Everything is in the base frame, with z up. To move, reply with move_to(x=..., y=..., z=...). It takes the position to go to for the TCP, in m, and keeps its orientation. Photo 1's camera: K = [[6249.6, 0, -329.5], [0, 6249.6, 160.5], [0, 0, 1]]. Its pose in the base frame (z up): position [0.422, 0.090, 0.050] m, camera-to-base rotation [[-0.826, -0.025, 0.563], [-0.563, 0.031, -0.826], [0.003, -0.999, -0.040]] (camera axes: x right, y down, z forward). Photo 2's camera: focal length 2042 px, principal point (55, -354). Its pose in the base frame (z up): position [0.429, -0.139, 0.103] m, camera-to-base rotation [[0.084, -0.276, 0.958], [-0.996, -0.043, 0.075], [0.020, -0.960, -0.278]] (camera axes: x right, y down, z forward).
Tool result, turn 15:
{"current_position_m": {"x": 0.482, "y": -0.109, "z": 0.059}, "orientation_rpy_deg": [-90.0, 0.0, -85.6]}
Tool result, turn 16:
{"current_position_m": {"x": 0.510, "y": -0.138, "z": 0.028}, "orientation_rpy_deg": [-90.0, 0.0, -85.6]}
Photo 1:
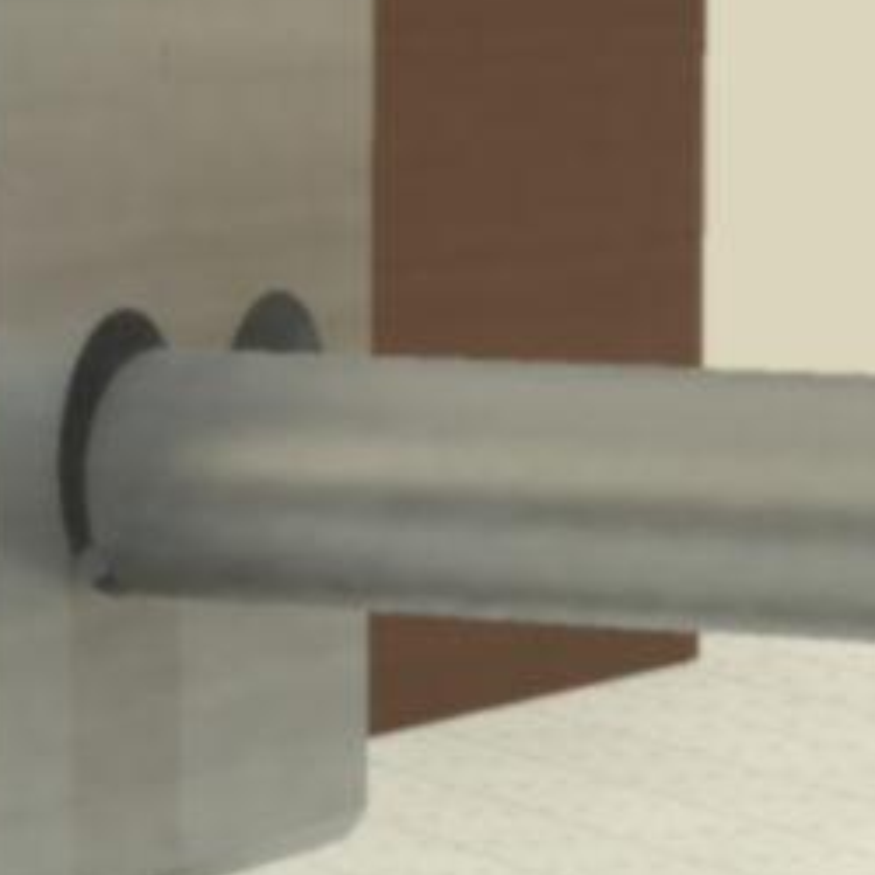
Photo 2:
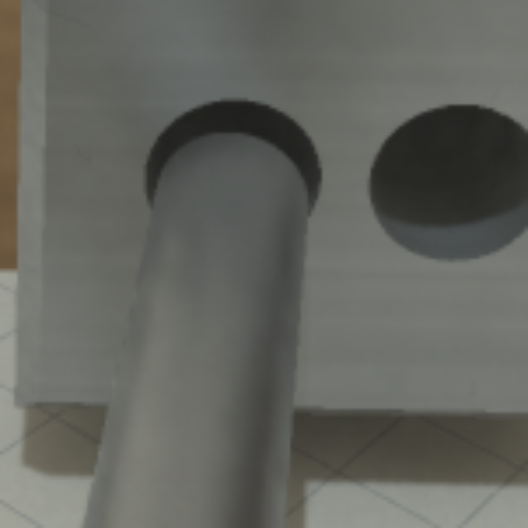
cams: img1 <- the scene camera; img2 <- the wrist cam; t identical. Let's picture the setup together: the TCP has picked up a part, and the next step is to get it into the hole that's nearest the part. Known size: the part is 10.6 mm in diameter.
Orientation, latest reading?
[-90.0, 0.0, -85.6]
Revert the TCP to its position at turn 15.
move_to(x=0.482, y=-0.109, z=0.059)
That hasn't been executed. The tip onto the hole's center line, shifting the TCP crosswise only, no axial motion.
move_to(x=0.510, y=-0.138, z=0.029)
